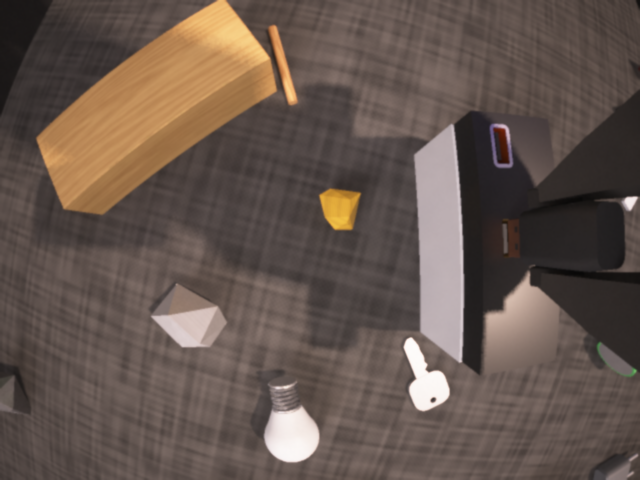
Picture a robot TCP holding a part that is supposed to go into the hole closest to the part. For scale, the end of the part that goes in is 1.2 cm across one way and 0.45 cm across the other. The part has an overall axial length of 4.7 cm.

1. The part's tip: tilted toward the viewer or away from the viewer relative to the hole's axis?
Away

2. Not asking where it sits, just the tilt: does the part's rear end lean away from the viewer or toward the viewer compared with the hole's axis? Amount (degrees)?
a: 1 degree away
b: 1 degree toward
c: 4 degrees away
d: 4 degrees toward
d

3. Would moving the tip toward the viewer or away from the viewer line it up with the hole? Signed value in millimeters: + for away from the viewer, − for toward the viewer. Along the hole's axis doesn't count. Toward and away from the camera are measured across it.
-1.1

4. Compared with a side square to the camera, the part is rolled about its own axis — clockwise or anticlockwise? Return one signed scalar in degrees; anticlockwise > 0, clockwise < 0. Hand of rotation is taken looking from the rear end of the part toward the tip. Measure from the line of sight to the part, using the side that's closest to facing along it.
0

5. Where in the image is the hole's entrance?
(508, 238)

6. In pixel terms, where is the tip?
(513, 238)

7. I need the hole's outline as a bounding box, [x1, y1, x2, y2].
[501, 219, 515, 257]

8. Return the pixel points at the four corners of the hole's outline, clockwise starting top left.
(501, 219), (514, 219), (515, 256), (503, 257)

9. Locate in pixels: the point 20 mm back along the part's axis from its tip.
(546, 237)

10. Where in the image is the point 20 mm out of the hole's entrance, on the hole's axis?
(544, 237)

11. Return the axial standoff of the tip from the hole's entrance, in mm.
1.5

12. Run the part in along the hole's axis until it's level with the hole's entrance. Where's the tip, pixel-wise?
(511, 238)

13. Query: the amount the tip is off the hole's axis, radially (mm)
1.1
